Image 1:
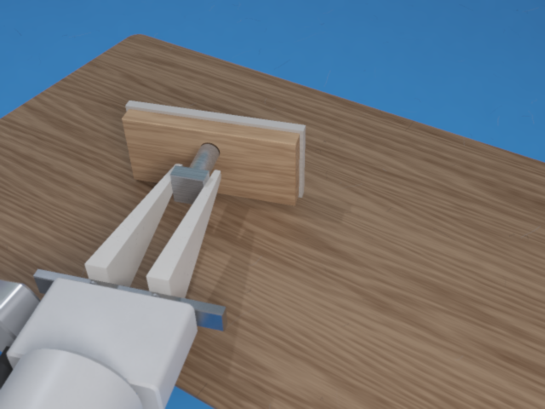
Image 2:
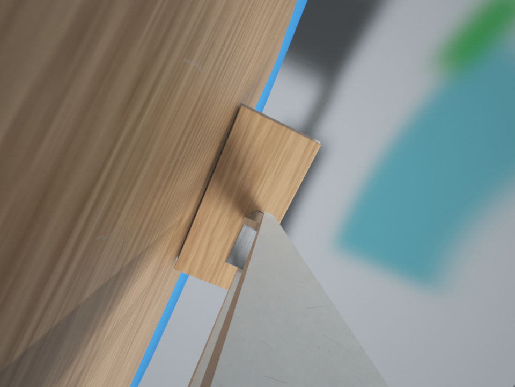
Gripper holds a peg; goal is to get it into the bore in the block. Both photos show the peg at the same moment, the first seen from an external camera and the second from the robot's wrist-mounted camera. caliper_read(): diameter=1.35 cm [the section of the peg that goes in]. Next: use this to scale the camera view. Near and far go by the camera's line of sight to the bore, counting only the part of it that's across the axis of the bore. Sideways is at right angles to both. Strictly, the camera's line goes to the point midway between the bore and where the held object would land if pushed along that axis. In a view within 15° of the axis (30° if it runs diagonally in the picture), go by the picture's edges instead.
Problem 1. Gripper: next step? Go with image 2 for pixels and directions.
It's lined up and straight, so slide it straight in.
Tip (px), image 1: (209, 152)
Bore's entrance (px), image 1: (210, 150)
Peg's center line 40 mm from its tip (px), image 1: (188, 191)
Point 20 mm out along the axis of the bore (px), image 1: (199, 169)
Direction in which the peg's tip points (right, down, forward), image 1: [0.25, -0.66, 0.71]
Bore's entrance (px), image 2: (255, 220)
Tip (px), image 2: (255, 220)
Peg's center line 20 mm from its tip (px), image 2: (255, 234)
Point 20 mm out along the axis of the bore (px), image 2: (255, 233)
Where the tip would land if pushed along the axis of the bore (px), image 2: (255, 220)
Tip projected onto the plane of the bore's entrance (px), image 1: (210, 151)
